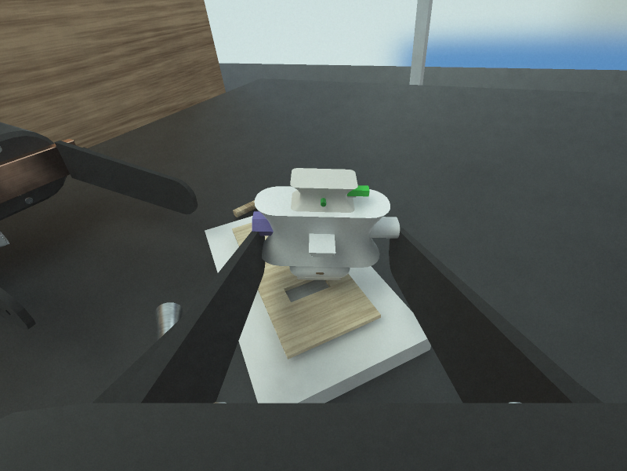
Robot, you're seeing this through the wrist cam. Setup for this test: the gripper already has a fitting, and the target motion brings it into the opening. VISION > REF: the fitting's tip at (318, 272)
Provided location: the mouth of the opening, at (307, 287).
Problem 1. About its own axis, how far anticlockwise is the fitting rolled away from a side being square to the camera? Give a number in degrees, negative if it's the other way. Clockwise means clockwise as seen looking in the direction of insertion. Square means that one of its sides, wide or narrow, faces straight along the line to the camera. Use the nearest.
3

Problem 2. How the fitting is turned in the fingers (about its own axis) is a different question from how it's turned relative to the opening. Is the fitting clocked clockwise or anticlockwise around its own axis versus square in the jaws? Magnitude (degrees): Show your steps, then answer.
Across its tip, its midline runs from (298, 272) to (338, 273)
Square in the fingers, that would run from (298, 272) to (338, 273)
So it's rolled about 0°
Answer: 0°

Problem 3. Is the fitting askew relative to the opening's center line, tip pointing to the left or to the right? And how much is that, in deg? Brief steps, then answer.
Tip at (318, 272)
50 mm back along its center line: (323, 189)
If it were straight, that would be at (310, 187)
The difference has a component of 12.5 px to the right
At about 2.38 px/mm, that's 12.5 / 2.38 = 5.3 mm
Its rear end leans asin(5.3 / 50) = 6° that way, so its tip points to the left
Answer: 6° left

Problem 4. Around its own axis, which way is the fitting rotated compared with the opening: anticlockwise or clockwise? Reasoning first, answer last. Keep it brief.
Across its tip, its midline runs from (298, 272) to (338, 273)
Matched to the opening, that would run from (300, 278) to (336, 267)
So it's rolled about 25° clockwise
Answer: clockwise

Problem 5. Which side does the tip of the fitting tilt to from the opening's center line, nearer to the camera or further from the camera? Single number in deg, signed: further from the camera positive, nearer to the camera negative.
3

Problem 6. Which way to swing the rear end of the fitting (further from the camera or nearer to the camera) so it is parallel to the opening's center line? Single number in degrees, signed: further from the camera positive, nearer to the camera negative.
3

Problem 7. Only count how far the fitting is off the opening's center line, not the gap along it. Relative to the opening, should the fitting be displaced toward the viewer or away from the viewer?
Toward the viewer

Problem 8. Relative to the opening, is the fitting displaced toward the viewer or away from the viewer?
Away from the viewer
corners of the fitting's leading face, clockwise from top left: (298, 265), (338, 266), (339, 280), (298, 279)
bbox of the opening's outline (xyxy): [283, 274, 330, 302]
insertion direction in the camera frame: [0.08, 0.78, 0.62]
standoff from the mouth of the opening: 6.4 mm
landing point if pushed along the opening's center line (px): (319, 281)
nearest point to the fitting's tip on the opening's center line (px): (306, 279)
